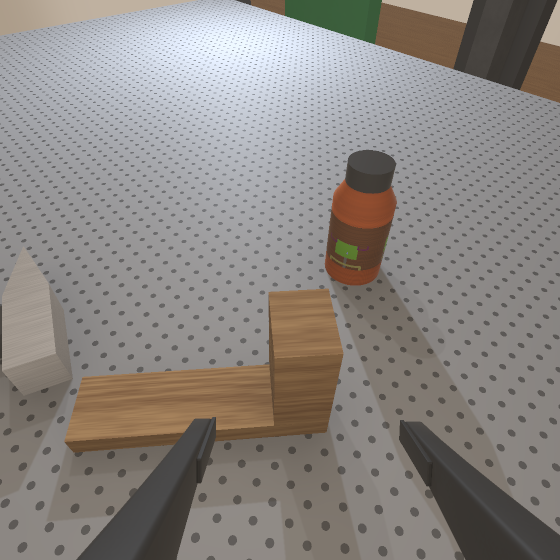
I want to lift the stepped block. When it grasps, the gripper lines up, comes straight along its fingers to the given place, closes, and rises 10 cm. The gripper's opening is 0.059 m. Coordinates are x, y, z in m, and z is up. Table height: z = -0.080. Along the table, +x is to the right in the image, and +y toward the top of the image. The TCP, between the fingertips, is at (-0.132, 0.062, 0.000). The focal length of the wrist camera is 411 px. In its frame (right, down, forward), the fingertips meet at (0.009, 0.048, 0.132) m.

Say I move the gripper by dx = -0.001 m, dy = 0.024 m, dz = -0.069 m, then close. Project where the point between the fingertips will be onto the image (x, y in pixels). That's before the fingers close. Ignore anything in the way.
(294, 442)

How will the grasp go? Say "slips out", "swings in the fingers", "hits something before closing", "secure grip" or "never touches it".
never touches it

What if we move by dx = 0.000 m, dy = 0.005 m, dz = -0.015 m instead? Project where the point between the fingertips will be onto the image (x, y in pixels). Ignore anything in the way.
(304, 433)

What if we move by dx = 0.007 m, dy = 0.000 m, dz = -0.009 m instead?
(327, 439)

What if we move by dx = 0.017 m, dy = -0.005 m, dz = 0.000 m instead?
(361, 443)

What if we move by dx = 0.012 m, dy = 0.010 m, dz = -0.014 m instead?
(338, 419)

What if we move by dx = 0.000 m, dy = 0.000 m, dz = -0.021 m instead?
(304, 453)

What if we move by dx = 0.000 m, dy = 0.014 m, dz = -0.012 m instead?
(303, 405)

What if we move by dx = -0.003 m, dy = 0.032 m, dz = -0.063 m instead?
(289, 420)

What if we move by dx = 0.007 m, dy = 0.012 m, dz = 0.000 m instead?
(326, 394)
